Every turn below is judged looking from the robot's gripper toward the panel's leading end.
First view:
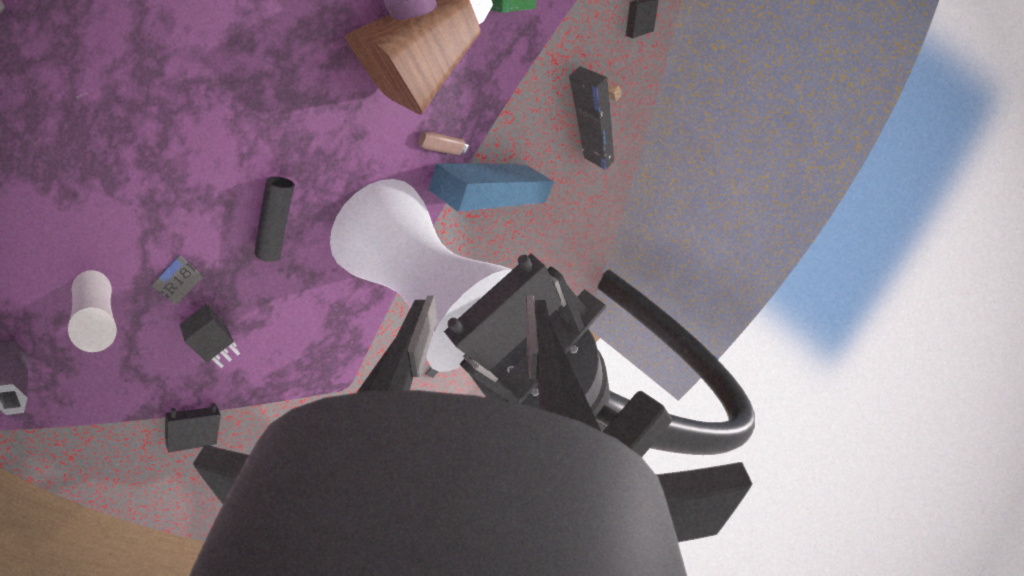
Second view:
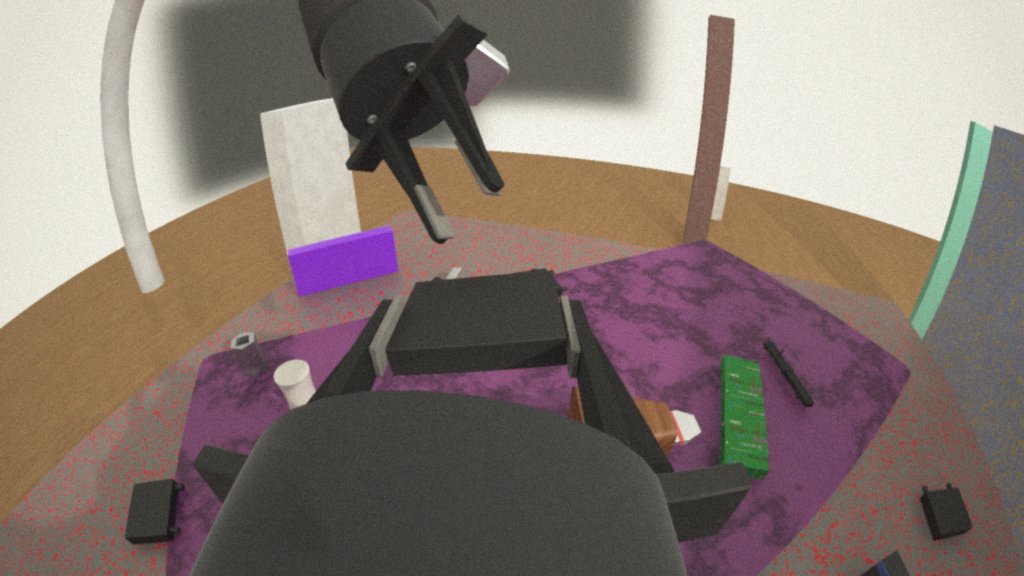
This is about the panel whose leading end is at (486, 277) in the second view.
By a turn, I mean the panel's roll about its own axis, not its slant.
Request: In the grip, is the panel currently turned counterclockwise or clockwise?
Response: counterclockwise
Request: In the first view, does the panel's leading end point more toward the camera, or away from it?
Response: toward
